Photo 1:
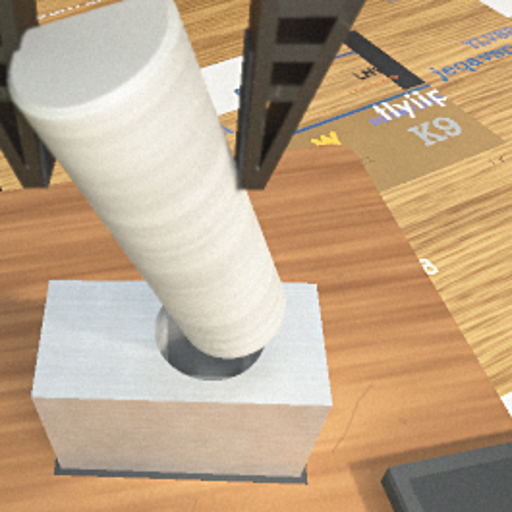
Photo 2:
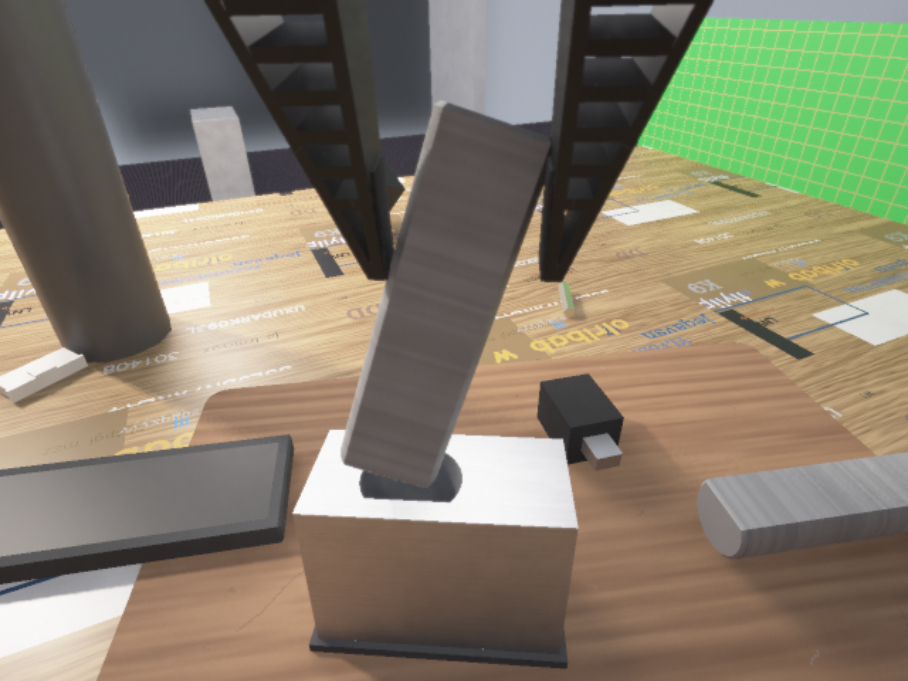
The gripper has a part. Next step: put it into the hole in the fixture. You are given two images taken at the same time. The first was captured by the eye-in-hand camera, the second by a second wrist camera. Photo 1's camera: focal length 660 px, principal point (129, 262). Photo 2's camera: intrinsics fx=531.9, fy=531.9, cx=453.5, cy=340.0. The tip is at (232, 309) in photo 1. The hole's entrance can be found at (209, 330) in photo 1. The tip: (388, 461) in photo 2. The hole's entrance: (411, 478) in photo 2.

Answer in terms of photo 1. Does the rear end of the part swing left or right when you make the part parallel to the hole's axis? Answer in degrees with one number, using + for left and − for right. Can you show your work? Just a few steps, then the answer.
Tip at (232, 309)
50 mm back along its center line: (174, 202)
If it were straight, that would be at (249, 176)
The difference has a component of 71.7 px left
At about 5.03 px/mm, that's 71.7 / 5.03 = 14.3 mm
Its rear end leans asin(14.3 / 50) = 17° that way, so its tip points right
So: -17
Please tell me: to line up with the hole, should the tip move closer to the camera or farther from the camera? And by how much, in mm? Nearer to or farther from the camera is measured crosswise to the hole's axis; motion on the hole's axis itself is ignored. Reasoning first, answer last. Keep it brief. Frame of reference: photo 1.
Photo 1: tip at (232, 309), hole at (209, 330)
Photo 2: tip at (388, 461), hole at (411, 478)
Let g be the gap along the axis, d the offset away from photo 1's camera, and s the offset to the right in photo 1
s ≈ 5.5 mm
In photo 1 it looks 5.8 mm out along the axis: 0.51 g + 0.86 d - 0.03 s = 5.8
In photo 2 it looks 4.8 mm out along the axis: 0.74 g - 0.65 d + 0.19 s = 4.8
Solving: g = 7.3 mm, d = 2.6 mm
So: 2.6 mm closer
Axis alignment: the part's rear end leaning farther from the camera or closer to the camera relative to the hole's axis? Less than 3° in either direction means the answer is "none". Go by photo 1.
closer
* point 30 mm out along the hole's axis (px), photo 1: (214, 264)
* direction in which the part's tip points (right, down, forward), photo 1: [0.36, 0.49, 0.80]
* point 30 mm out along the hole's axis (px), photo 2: (406, 391)
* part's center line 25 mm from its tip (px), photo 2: (412, 386)
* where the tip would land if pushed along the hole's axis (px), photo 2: (390, 481)
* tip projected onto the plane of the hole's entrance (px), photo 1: (231, 324)
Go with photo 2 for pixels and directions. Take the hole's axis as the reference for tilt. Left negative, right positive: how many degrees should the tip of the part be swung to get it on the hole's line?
18°
